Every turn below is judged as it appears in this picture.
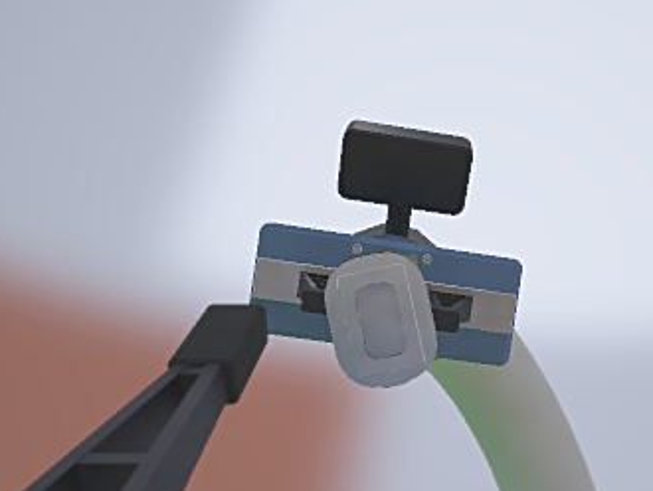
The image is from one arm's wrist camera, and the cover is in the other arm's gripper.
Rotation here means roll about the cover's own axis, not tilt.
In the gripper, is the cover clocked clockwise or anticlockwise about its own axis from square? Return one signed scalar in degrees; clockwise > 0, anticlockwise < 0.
-20.5
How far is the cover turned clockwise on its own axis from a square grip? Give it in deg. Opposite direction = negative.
-20.5
